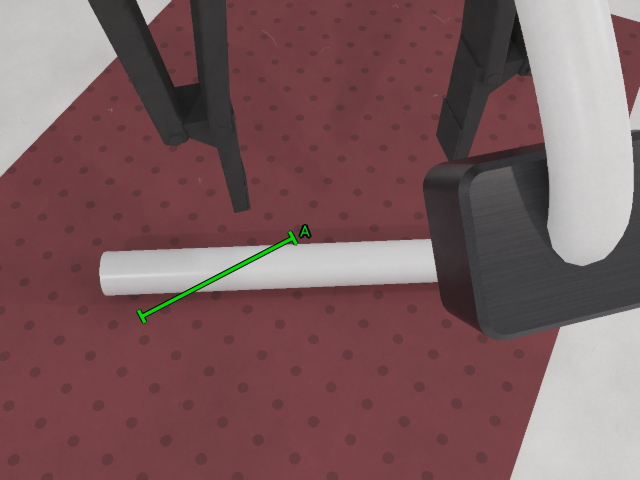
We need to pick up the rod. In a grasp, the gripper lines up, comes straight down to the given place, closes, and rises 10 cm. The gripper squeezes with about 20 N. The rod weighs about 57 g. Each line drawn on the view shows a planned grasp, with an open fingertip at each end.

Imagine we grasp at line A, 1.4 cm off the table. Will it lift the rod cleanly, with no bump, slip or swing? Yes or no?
No
